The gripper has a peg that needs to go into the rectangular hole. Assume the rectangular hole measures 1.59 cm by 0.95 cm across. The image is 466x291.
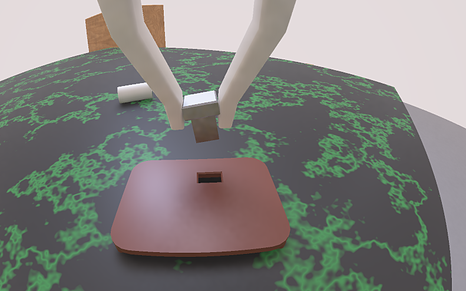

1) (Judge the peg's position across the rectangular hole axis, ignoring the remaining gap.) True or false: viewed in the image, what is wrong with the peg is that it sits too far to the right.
False
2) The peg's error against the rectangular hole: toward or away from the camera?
Away
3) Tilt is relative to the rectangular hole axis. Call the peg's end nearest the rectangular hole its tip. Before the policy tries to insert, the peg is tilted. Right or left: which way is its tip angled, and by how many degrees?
Right, 9 degrees
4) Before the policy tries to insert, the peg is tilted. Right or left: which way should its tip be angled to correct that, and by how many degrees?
Left, 9 degrees
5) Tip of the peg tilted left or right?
Right
